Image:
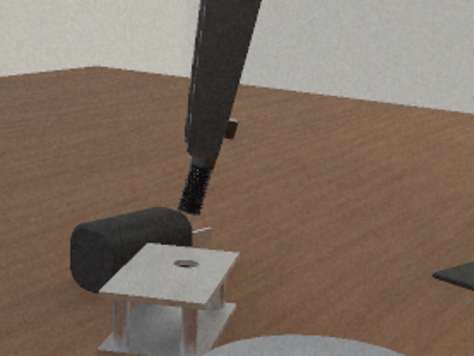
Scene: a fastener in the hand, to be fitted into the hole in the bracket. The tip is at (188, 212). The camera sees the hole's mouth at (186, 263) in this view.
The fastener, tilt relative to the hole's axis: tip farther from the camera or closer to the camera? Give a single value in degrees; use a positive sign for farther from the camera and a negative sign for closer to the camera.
-6
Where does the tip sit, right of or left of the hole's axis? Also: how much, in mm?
0.0 mm
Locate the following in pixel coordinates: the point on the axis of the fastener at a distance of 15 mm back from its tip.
(201, 166)
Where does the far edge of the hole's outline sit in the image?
(186, 259)
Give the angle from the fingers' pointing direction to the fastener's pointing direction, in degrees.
7 degrees
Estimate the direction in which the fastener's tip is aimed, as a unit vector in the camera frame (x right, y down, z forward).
[-0.28, 0.94, 0.17]
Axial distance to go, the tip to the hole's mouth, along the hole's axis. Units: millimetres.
16.9 mm
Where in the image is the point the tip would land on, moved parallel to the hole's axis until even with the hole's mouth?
(186, 263)
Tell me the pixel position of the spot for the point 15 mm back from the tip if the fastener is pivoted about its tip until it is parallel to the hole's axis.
(190, 165)
